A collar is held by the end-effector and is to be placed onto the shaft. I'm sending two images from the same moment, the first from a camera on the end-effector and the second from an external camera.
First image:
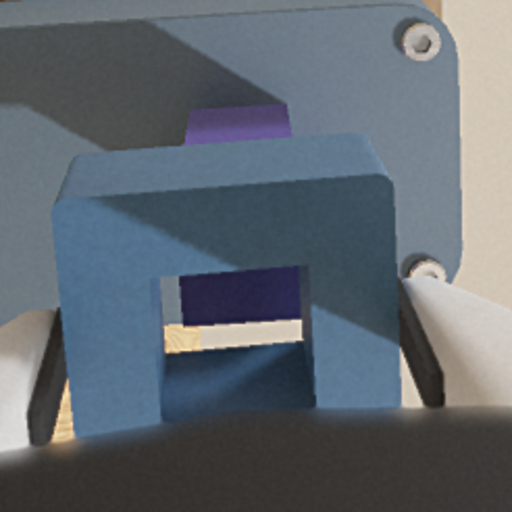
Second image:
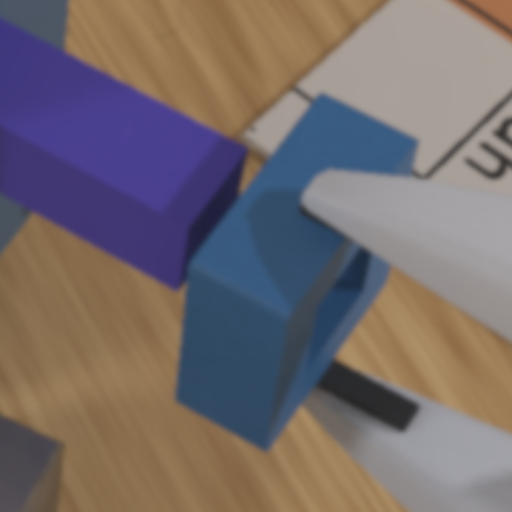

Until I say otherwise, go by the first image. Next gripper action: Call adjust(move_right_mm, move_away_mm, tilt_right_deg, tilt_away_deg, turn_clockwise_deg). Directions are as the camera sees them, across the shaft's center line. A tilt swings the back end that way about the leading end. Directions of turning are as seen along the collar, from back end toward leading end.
adjust(1.2, 0.3, -2, 1, 0)
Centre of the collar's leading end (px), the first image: (230, 282)
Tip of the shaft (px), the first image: (241, 264)
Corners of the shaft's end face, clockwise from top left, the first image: (173, 208), (302, 199), (308, 319), (182, 327)
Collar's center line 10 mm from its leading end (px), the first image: (233, 332)
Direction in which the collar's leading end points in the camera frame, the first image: [-0.07, -0.18, 0.98]
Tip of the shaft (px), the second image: (213, 220)
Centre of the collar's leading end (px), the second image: (246, 248)
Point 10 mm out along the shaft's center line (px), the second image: (288, 261)
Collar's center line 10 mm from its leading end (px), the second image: (322, 289)
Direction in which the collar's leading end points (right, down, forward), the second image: [-0.81, -0.45, 0.37]
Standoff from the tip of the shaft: 4.8 mm
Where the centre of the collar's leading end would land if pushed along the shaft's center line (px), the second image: (210, 229)
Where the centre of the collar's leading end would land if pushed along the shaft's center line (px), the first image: (230, 261)

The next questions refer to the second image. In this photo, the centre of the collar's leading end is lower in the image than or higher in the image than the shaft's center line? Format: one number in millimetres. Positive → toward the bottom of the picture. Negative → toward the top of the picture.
+1.0

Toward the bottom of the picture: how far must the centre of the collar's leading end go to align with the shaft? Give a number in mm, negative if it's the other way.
-1.0

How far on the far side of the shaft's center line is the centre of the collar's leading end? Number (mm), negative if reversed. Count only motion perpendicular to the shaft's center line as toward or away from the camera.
+0.8

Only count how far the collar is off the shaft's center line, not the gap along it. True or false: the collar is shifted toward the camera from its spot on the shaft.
False
